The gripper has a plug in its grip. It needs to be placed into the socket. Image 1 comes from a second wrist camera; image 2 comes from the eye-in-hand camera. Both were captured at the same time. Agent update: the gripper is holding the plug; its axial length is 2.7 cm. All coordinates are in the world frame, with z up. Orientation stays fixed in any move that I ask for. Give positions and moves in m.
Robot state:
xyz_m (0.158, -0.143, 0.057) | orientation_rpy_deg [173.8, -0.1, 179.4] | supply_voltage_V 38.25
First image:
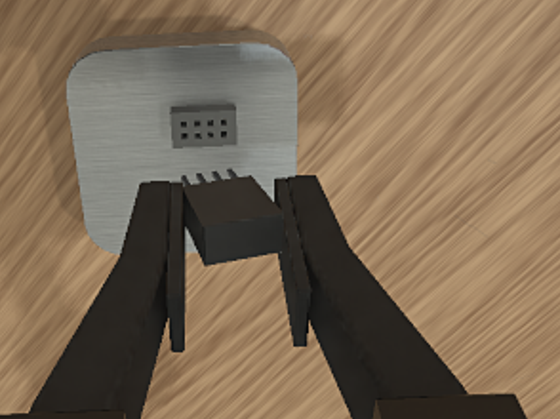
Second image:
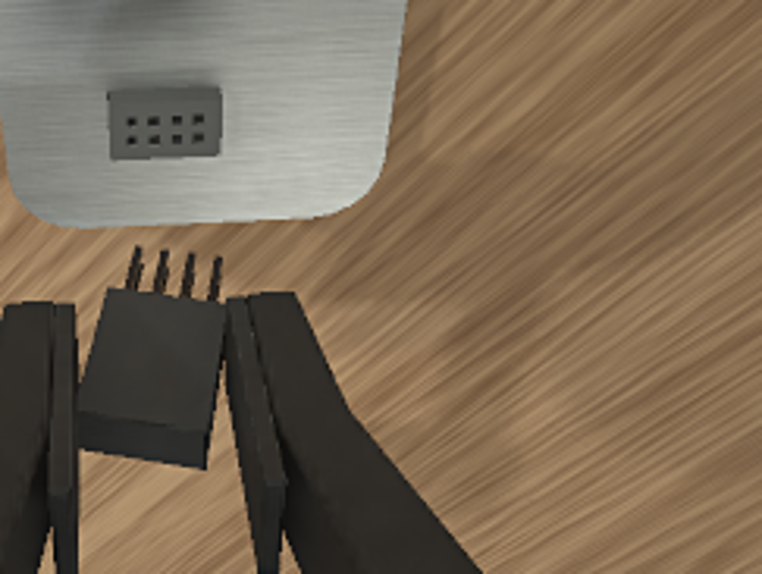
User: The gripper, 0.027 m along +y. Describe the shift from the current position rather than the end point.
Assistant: (0.000, 0.027, 0.000)
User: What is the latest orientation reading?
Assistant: [173.8, -0.1, 179.4]
